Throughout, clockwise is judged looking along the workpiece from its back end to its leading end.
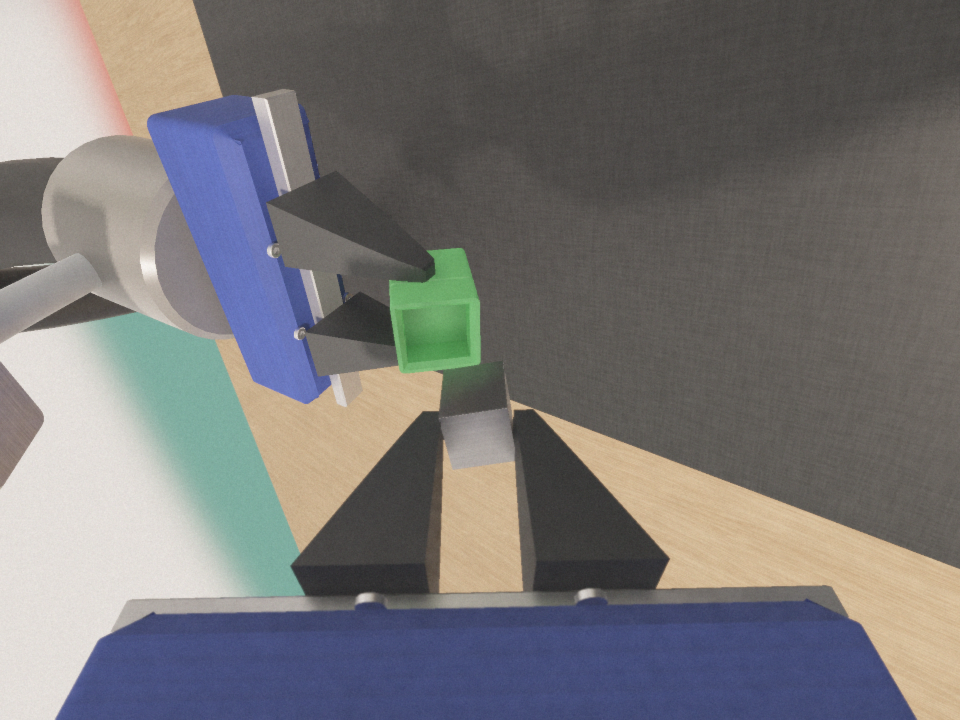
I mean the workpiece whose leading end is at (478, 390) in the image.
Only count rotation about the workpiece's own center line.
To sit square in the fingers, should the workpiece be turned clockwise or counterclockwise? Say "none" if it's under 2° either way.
Clockwise
